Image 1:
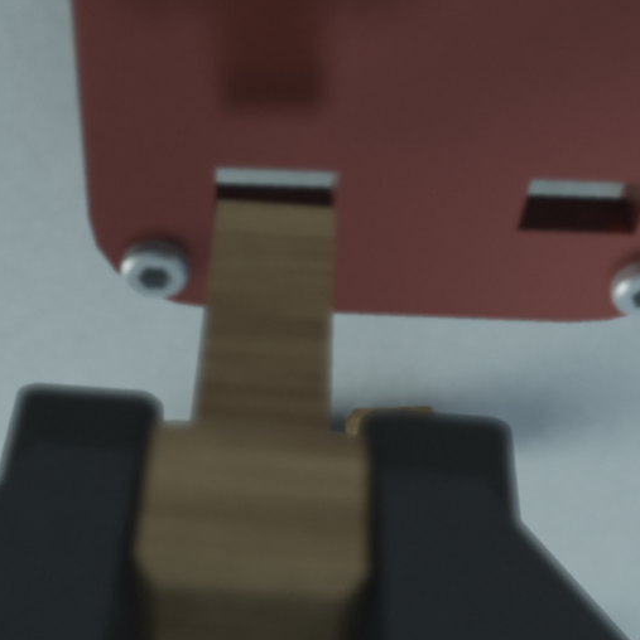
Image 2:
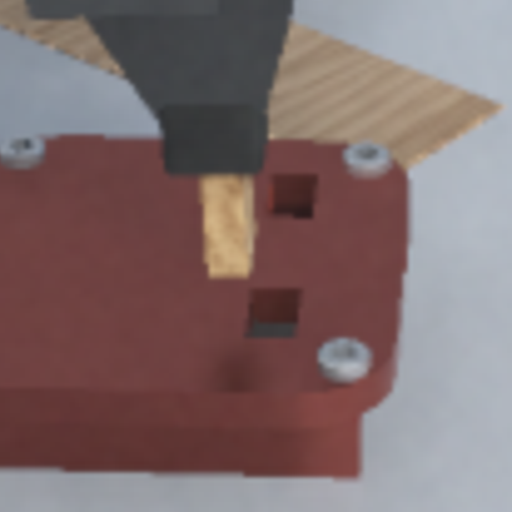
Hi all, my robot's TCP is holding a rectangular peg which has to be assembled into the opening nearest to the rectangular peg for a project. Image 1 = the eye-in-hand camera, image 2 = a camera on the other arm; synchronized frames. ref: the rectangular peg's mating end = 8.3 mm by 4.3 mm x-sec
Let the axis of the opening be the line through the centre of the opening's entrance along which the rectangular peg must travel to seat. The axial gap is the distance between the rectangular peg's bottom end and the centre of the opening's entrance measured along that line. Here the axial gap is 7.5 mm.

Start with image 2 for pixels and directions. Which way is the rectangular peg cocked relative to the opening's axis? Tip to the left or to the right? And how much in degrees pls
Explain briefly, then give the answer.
Tip at [232, 255]
10 mm back along its center line: [226, 177]
If it were straight, that would be at [230, 175]
The difference has a component of 3.7 px to the left
At about 9.46 px/mm, that's 3.7 / 9.46 = 0.4 mm
Its tail end leans asin(0.4 / 10) = 2° that way, so its tip points to the right
Answer: Right, 2 degrees

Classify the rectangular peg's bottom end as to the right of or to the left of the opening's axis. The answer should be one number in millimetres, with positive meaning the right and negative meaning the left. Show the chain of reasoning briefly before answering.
Tip at [232, 255], opening at [273, 312]
Gap along the axis ≈ 7.5 mm
Pushed straight in, it lands at [234, 313]
Its miss has a component of 39.2 px to the left
Scale that way ≈ 9.22 px/mm
Offset = 39.2 / 9.22 = 4.3 mm
Answer: -4.3

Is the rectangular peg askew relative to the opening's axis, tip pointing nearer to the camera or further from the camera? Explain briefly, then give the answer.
If it were straight, the rectangular peg would be seen about 57° from end-on
It's seen about 55° from end-on
Its tail end leans 57 - 55 = 2° nearer to the camera, so its tip points further from the camera
Answer: Further
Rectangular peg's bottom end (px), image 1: [274, 224]
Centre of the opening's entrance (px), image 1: [275, 196]
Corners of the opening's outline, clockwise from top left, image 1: [215, 168], [338, 172], [331, 223], [214, 219]
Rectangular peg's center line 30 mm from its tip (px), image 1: [248, 589]
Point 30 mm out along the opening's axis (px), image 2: [267, 71]
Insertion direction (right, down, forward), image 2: [0.00, 0.90, 0.44]
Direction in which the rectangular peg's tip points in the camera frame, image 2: [0.03, 0.87, 0.49]
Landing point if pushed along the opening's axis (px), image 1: [274, 155]
